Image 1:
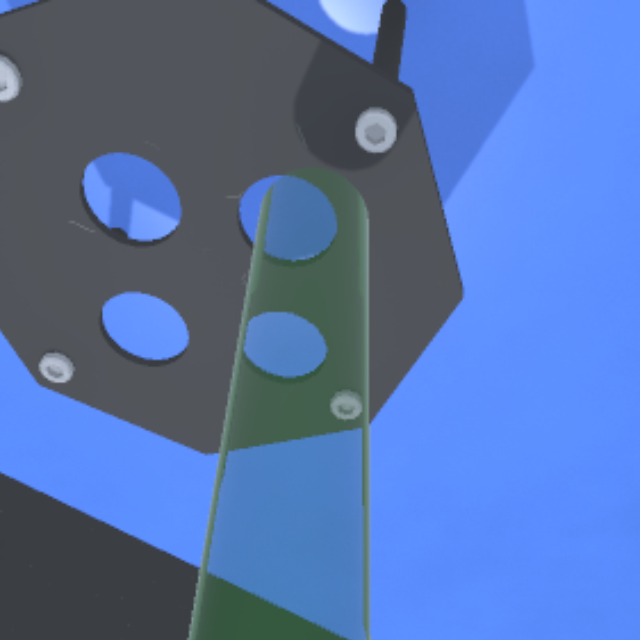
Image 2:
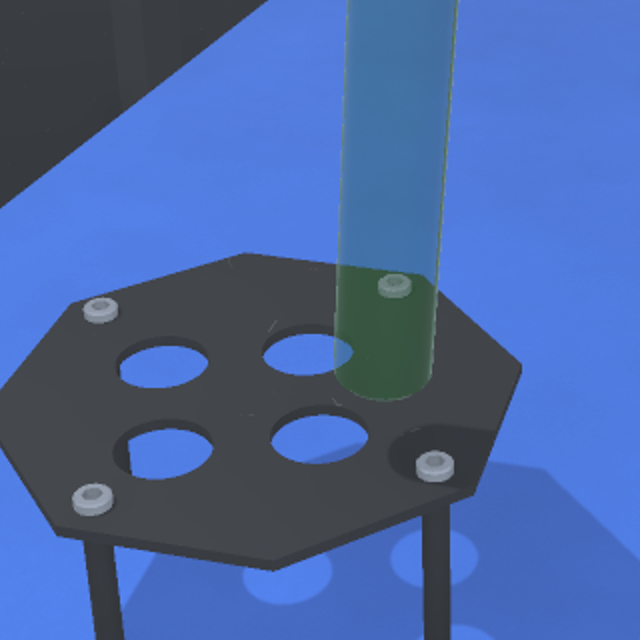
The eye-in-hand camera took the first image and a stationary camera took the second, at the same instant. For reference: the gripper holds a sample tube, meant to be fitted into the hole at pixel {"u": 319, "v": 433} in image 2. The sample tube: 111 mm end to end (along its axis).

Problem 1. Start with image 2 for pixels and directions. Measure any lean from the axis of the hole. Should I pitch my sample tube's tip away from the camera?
No.

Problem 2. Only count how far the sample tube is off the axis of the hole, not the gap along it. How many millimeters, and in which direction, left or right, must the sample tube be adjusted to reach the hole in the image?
11.4 mm, left

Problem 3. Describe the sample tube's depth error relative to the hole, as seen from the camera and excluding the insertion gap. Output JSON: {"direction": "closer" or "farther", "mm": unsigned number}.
{"direction": "closer", "mm": 5.2}

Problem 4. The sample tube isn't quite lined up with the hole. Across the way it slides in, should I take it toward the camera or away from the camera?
away

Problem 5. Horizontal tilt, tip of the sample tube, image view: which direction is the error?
Left

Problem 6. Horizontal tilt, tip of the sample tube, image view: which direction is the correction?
Right

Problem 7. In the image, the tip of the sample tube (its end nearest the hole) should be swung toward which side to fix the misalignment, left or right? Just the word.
right
